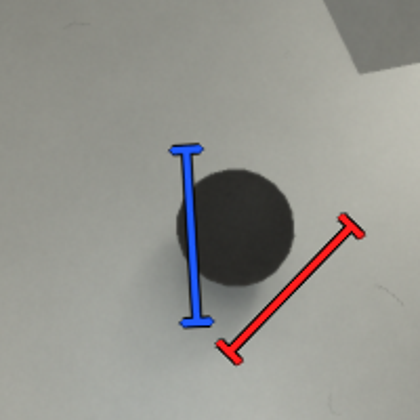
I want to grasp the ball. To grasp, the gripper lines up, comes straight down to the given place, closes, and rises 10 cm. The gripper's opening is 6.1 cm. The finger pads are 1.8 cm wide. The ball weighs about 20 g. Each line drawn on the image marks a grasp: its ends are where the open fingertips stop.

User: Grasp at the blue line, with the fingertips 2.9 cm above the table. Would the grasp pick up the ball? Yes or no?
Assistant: No
